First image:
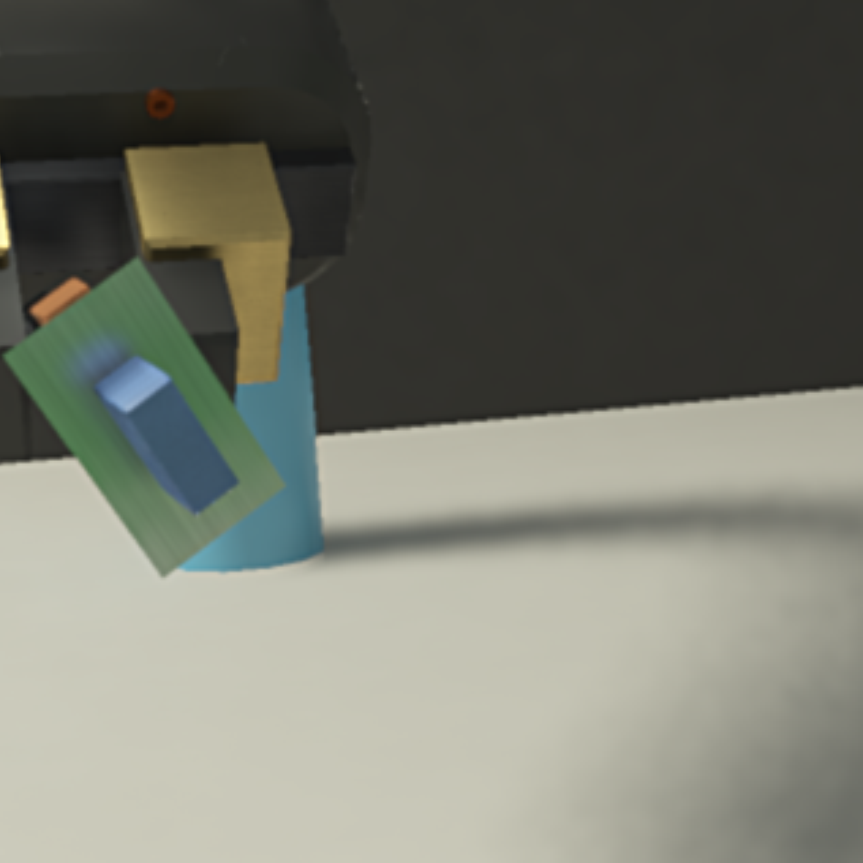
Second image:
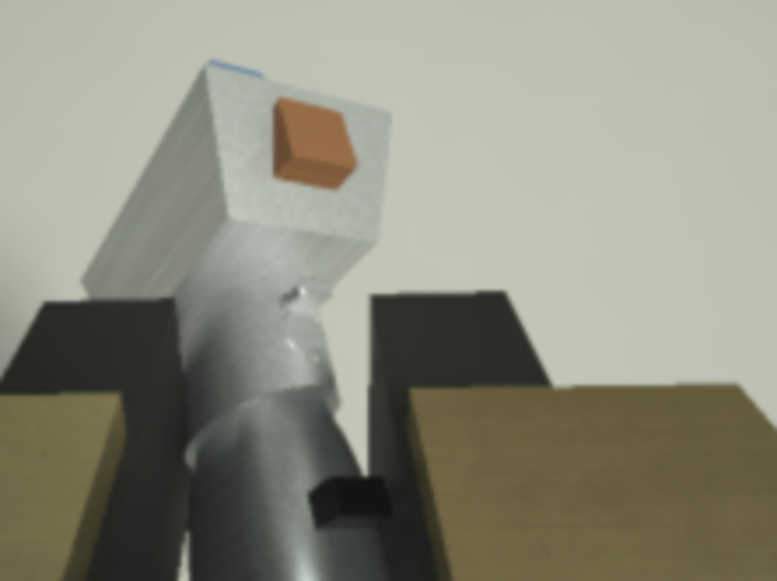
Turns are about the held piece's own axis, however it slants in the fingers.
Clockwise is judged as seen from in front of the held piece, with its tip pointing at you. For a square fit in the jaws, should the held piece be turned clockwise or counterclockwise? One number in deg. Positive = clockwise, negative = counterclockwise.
31
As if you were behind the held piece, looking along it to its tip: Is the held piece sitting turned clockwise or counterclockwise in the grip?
Clockwise
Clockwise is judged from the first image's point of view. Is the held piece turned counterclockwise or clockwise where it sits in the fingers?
Counterclockwise
